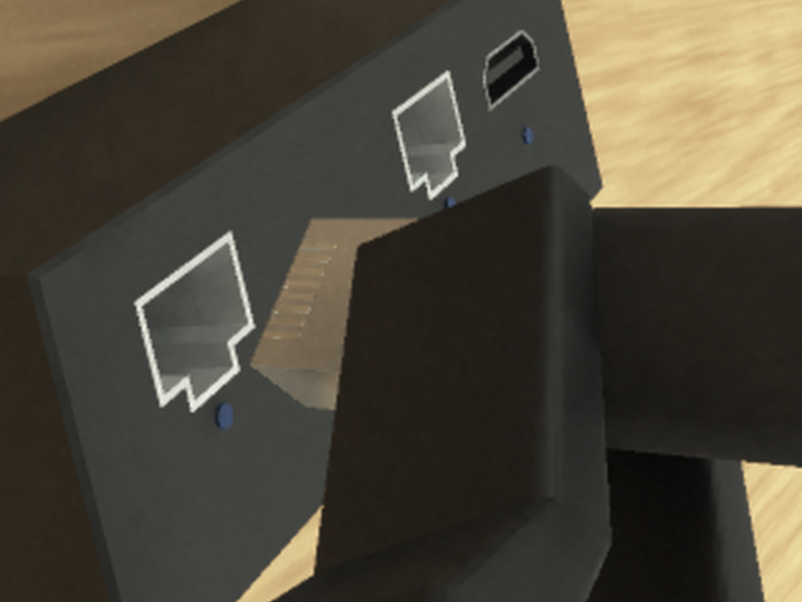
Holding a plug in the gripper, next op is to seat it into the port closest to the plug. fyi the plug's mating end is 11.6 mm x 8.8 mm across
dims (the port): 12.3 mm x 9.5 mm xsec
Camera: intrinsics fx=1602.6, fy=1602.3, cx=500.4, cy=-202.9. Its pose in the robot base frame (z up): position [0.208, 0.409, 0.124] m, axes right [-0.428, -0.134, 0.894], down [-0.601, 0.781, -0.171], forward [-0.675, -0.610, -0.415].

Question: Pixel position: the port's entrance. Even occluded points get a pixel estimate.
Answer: [197, 315]
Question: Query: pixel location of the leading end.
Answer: [306, 311]
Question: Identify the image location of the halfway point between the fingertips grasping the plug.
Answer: [542, 291]
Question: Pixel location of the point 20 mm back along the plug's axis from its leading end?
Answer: [516, 321]
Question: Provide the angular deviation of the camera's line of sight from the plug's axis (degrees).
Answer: 44.5
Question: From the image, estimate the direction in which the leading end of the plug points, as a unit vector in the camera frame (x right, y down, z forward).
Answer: [-0.78, 0.16, 0.61]
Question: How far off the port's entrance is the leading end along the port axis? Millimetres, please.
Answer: 14.1 mm
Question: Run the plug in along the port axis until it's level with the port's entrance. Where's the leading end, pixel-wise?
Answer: [154, 318]
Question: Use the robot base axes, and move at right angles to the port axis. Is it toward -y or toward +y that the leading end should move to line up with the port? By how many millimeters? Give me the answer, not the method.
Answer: 2.2 mm -y
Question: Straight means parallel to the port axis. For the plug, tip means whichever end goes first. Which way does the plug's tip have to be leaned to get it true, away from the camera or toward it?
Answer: Toward
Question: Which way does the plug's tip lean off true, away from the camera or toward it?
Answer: Away
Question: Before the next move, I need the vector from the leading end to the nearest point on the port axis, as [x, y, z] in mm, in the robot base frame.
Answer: [-5.0, -2.2, 0.0]
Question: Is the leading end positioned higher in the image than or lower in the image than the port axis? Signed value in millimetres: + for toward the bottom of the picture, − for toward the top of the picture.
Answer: 0.1
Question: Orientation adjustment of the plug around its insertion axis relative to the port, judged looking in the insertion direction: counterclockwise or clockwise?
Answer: clockwise
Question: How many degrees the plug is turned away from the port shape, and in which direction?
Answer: 37.2° counterclockwise
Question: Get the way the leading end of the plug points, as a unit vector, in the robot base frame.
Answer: [-0.17, -0.14, -0.97]
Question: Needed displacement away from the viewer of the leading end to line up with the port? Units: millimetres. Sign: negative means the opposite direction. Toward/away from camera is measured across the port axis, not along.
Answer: 5.4
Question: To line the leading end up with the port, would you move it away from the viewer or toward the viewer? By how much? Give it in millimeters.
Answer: 5.4 mm away
